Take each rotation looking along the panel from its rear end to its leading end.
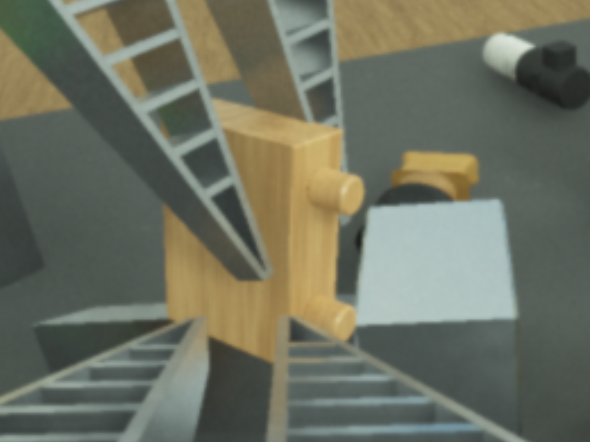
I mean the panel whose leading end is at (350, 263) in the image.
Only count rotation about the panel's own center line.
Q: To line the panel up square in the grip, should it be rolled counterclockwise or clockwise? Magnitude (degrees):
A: Clockwise, 13°
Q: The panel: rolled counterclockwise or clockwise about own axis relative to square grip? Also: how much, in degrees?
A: Counterclockwise, 13°
